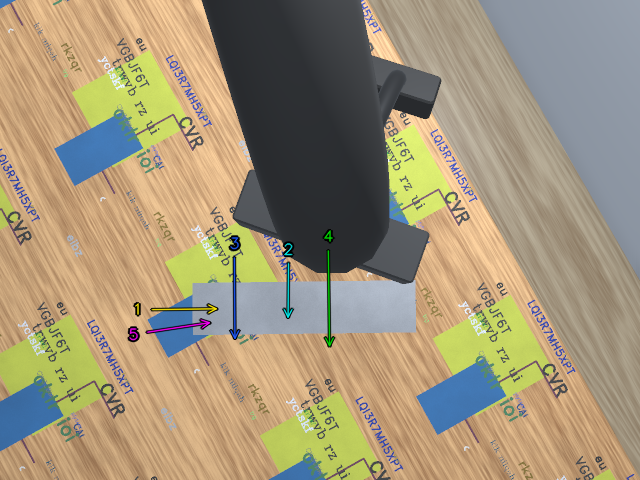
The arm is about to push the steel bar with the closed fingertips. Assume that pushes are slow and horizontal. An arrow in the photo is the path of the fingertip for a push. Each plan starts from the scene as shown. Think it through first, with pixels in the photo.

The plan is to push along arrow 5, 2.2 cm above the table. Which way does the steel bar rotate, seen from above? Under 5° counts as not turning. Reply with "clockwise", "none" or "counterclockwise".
Center of mass: [304, 307]
Path: [147, 332] to [209, 322]
Looking along the push, its line passes 0.1 cm right of the center of mass.
That leaves almost no lever to turn it.
Answer: none

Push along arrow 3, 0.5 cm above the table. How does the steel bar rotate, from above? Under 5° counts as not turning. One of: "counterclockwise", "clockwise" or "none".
Center of mass: [304, 307]
Path: [234, 257] to [234, 338]
Looking along the push, its line passes 6.1 cm right of the center of mass.
Pushing on the right turns it counterclockwise.
Answer: counterclockwise

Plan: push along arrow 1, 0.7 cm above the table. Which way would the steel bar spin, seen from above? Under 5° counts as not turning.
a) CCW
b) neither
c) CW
Center of mass: [304, 307]
Path: [151, 309] to [216, 308]
The line of the push goes through the center of mass.
That leaves almost no lever to turn it.
Answer: b
